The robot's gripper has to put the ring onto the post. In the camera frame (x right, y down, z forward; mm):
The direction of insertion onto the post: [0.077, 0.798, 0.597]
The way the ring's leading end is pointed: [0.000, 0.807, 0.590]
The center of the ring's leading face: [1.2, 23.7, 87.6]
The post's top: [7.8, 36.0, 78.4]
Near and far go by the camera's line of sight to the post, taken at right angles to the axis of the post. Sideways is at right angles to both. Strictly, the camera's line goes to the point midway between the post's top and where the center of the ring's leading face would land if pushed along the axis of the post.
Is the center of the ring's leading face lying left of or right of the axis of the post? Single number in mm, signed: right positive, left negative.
-5.9

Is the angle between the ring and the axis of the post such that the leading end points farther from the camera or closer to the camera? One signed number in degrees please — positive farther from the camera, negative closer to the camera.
-1

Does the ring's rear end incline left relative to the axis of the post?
No

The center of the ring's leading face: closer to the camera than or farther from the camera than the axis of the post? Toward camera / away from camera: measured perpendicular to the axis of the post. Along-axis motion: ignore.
Farther
